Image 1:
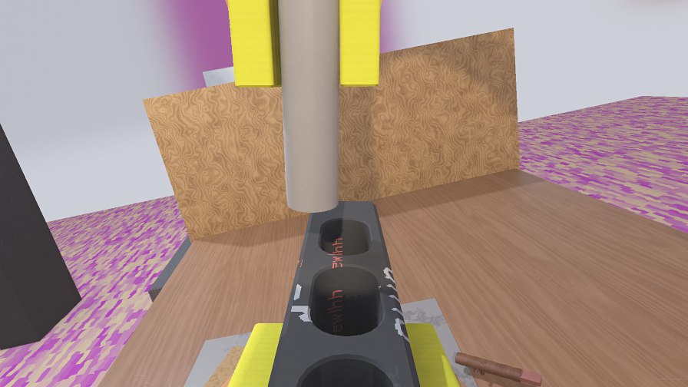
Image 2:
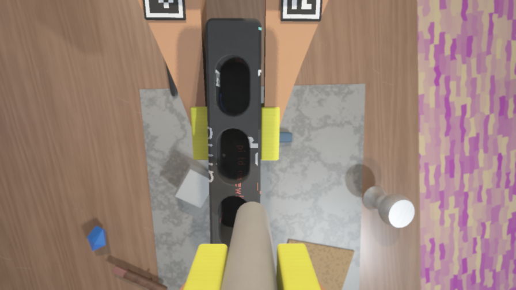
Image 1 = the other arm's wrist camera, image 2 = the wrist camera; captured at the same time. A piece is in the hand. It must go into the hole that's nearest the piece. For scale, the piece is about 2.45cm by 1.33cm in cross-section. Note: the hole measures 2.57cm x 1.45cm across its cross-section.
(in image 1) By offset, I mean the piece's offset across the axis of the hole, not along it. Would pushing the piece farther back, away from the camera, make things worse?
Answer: No
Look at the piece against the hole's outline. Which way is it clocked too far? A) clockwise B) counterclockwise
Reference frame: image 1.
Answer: B
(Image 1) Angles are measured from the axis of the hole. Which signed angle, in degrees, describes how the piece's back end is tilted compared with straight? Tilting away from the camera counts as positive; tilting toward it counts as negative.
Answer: -2°
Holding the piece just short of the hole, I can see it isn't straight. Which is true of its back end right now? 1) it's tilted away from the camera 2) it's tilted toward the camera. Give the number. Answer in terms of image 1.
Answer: 2
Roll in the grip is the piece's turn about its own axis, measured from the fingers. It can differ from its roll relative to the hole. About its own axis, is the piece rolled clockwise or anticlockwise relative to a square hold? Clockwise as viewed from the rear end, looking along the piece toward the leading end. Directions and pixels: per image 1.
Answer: Anticlockwise
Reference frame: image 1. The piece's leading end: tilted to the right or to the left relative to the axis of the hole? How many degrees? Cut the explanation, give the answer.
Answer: 1 deg left
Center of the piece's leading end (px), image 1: (310, 195)
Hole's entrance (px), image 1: (345, 234)
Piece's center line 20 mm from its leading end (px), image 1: (309, 122)
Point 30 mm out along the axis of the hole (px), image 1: (345, 132)
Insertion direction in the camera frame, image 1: [0.00, 0.95, 0.30]
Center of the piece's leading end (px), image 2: (254, 229)
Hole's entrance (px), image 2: (233, 222)
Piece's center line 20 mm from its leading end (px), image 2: (253, 254)
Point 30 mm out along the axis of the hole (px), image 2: (227, 259)
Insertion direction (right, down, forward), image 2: [-0.01, -0.16, 0.99]
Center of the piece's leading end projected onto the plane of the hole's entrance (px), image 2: (254, 217)
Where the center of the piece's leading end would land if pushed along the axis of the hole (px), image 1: (312, 238)
